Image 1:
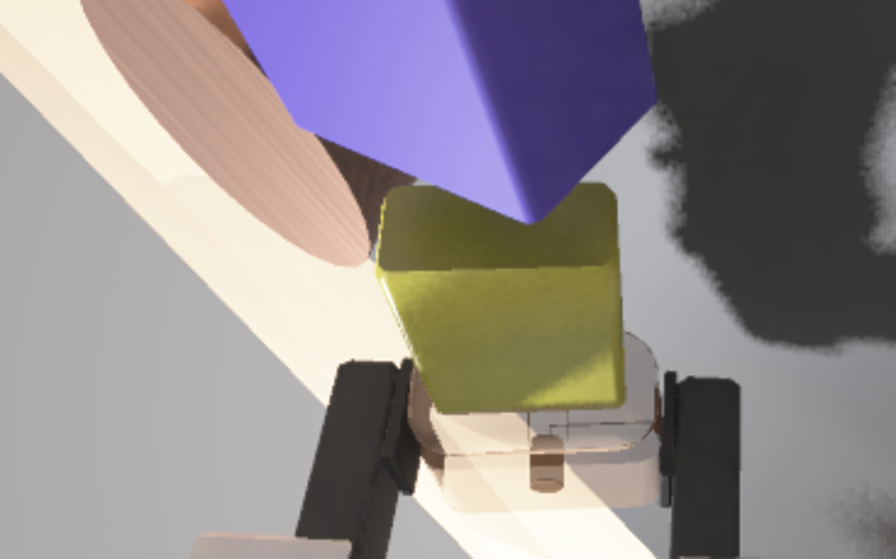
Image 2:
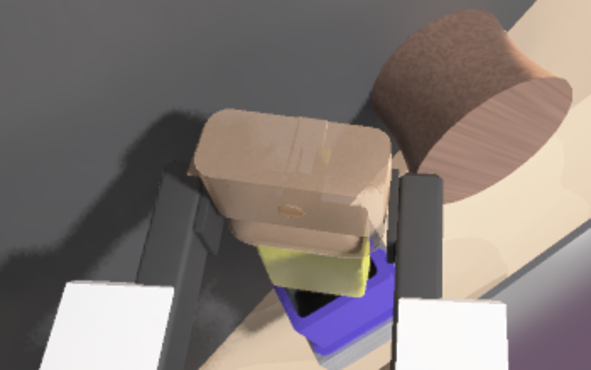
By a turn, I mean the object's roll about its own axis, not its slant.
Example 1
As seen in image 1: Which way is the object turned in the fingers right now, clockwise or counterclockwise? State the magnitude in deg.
5.6 degrees counterclockwise
